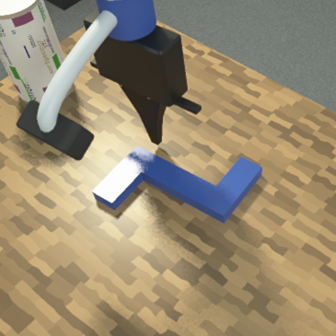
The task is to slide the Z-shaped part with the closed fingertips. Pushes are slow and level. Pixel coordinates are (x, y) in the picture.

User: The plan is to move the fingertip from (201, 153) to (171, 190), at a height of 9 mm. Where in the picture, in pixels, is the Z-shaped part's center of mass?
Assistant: (178, 182)

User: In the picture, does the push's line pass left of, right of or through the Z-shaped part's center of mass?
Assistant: Through it

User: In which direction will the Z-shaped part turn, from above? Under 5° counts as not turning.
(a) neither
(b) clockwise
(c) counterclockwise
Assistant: a
